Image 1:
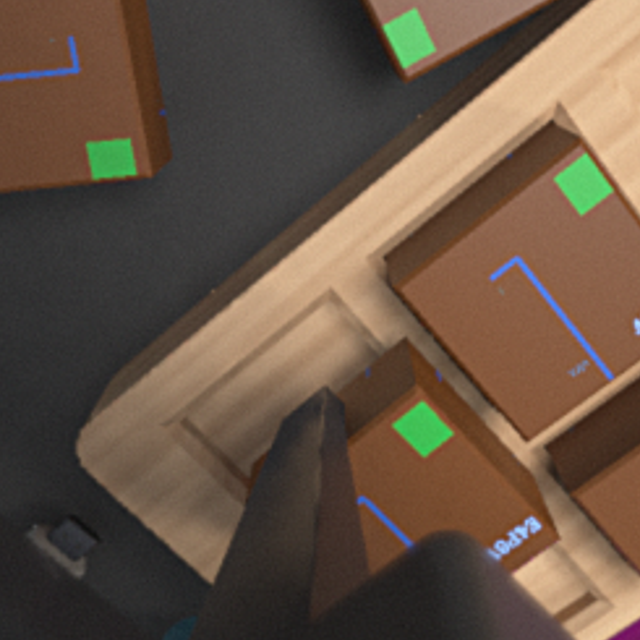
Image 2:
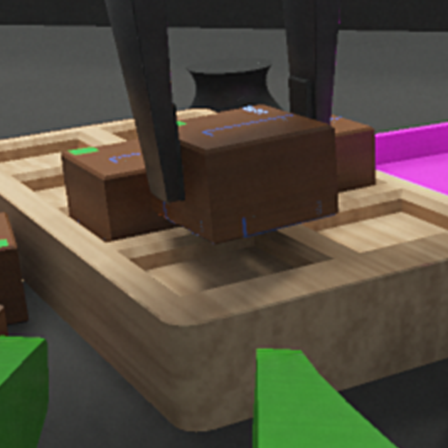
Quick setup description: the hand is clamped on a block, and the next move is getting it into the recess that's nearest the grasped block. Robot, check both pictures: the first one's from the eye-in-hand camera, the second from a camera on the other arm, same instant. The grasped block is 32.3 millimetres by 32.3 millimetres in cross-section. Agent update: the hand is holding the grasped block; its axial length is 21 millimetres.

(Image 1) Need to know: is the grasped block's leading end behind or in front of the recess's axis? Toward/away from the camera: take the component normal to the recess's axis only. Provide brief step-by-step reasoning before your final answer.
Image 1: leading end at (393, 466), recess at (318, 436)
Image 2: leading end at (244, 214), recess at (221, 254)
Let g be the gap along the axis, d the offset away from image 1's camera, and s the offset to the right in image 1
s ≈ 12.1 mm
In image 1 it looks 4.6 mm out along the axis: 0.44 g + 0.89 d - 0.08 s = 4.6
In image 2 it looks 9.0 mm out along the axis: 0.95 g - 0.07 d + 0.31 s = 9.0
Solving: g = 5.8 mm, d = 3.4 mm
=> Behind
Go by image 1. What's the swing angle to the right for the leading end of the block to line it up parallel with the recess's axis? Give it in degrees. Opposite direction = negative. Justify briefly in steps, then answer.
Leading end at (393, 466)
20 mm back along its center line: (402, 532)
If it were straight, that would be at (403, 533)
The difference has a component of 0.7 px to the left
At about 7.04 px/mm, that's 0.7 / 7.04 = 0.1 mm
Its back end leans asin(0.1 / 20) = 0° that way
=> 0
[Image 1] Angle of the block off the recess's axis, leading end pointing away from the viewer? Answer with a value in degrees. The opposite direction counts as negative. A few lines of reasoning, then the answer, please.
If it were straight, the block would be seen about 28° from end-on
It's seen about 28° from end-on
Its back end leans 28 - 28 = 0°
=> 0
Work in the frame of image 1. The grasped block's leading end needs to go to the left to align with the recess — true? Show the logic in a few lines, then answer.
Leading end at (393, 466), recess at (318, 436)
Gap along the axis ≈ 5.7 mm
Pushed straight in, it lands at (391, 450)
Its miss has a component of 72.0 px to the right
Scale that way ≈ 5.95 px/mm
Offset = 72.0 / 5.95 = 12.1 mm
=> Yes
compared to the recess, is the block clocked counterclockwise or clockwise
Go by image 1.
counterclockwise
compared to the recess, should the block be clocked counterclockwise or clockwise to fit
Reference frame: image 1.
clockwise
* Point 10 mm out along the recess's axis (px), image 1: (317, 465)
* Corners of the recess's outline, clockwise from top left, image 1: (177, 427), (329, 303), (456, 445), (308, 555)
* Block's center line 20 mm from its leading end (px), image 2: (236, 129)
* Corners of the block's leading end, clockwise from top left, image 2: (156, 213), (268, 188), (334, 215), (215, 244)
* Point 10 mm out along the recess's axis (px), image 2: (218, 212)
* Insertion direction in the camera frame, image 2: [0.05, 0.91, 0.40]
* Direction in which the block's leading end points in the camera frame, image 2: [0.06, 0.91, 0.41]
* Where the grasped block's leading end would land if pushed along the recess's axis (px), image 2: (245, 237)
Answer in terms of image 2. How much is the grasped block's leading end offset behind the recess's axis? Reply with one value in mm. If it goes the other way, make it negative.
11.1
